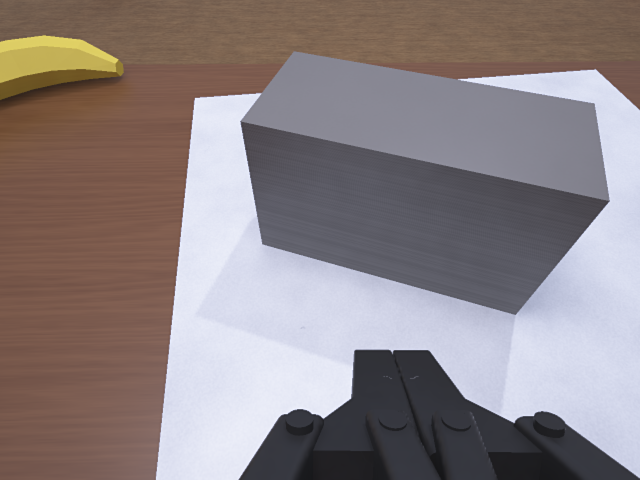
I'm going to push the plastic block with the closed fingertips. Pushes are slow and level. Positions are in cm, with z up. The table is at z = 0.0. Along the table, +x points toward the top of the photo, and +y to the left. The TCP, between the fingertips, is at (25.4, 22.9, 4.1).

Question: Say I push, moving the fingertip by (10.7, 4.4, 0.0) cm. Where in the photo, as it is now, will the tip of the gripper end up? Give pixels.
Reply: (252, 123)

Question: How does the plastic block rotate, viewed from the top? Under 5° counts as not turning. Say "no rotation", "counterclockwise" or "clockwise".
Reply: clockwise

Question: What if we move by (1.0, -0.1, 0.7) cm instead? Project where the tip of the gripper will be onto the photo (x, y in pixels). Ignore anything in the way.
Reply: (393, 342)

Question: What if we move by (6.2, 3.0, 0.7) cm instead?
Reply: (280, 189)

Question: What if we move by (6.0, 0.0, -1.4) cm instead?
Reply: (366, 234)
